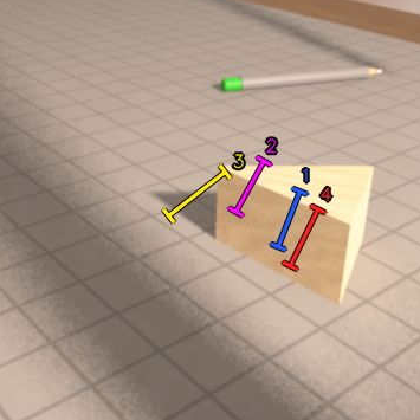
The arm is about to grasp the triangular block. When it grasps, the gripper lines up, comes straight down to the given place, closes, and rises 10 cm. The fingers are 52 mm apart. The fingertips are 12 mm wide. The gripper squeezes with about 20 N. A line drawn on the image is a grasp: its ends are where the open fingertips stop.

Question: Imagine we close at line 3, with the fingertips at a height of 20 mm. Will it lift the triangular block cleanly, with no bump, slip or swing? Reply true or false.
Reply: false
